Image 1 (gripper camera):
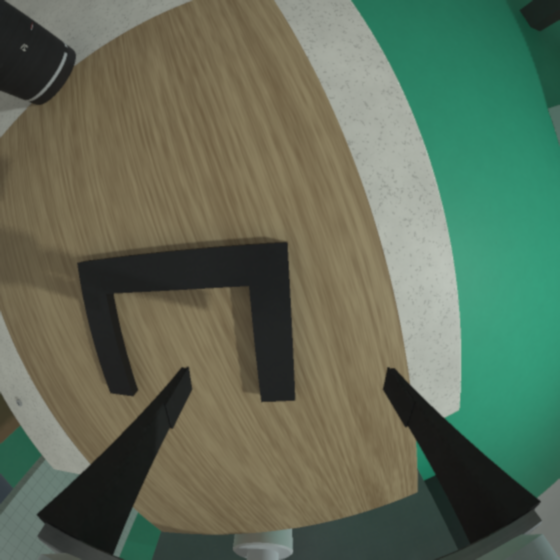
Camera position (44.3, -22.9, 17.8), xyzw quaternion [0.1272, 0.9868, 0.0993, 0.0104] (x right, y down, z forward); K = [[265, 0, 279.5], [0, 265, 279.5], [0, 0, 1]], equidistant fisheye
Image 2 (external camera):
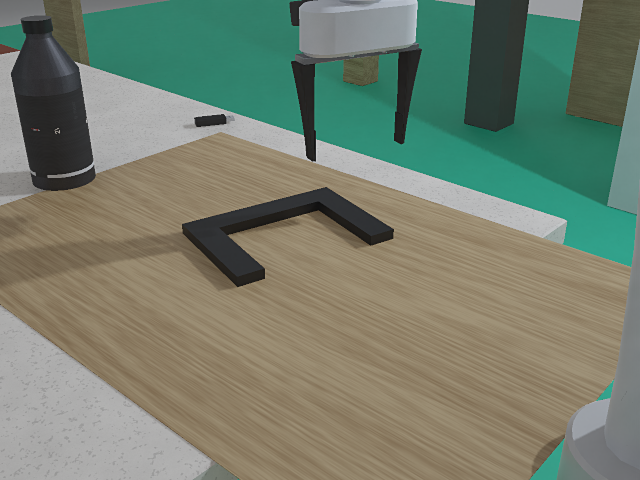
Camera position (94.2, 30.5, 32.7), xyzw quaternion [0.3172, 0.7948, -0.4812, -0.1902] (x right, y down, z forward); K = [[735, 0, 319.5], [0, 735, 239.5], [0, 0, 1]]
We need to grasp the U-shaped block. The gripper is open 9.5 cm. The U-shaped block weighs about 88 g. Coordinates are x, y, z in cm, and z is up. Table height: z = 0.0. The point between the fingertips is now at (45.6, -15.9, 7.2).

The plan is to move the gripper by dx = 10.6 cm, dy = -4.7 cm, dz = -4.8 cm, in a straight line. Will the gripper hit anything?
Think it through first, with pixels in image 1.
Path of the gripper's tip: (289, 382) to (121, 309)
Height above the table: 7.2 cm to 2.3 cm
Nothing is in the way.
Answer: No.
